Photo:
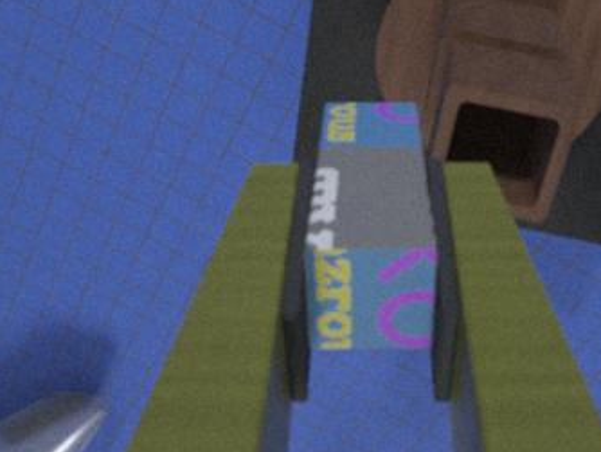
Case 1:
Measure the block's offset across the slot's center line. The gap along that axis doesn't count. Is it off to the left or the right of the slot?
left
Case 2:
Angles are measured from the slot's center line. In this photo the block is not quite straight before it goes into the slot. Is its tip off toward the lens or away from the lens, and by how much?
Toward the lens, 2°
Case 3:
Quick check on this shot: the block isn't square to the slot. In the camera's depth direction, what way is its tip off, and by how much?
Toward the camera, 2°
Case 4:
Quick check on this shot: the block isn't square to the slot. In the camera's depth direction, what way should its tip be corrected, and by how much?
Away from the camera, 2°
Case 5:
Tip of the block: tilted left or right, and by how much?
Left by 7°
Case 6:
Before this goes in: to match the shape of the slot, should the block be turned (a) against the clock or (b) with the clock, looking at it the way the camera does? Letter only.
b
